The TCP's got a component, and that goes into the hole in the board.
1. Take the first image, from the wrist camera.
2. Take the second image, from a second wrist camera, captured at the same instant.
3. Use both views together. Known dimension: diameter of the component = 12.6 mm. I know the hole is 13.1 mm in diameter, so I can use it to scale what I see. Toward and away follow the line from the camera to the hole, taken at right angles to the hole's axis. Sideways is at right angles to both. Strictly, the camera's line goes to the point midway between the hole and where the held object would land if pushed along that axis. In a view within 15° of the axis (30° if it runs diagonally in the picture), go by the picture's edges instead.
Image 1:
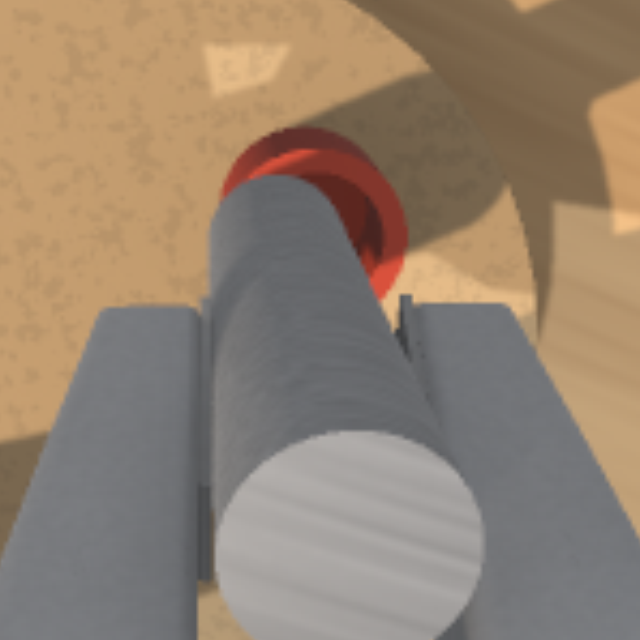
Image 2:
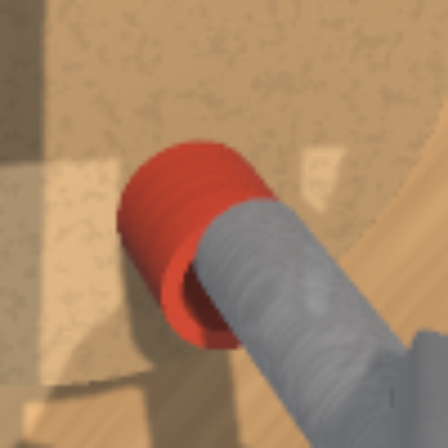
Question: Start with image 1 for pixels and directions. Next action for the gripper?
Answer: Move the component 3.7 mm right. Then guide it straight in.

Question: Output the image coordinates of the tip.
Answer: (275, 239)

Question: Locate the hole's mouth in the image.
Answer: (314, 240)

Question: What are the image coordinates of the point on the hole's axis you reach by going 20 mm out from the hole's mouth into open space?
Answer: (333, 290)

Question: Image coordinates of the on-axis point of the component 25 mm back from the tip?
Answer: (291, 305)

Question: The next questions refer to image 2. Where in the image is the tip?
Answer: (250, 251)

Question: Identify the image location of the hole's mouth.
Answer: (239, 280)

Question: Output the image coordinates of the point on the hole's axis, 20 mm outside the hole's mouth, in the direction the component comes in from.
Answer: (313, 385)

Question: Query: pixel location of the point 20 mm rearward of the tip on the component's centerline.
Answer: (327, 354)

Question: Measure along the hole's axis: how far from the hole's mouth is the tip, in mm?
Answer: 0.2 mm

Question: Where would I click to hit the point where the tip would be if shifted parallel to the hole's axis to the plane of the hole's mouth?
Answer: (250, 250)

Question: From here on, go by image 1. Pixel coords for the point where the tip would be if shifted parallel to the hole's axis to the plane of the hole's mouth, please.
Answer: (275, 239)
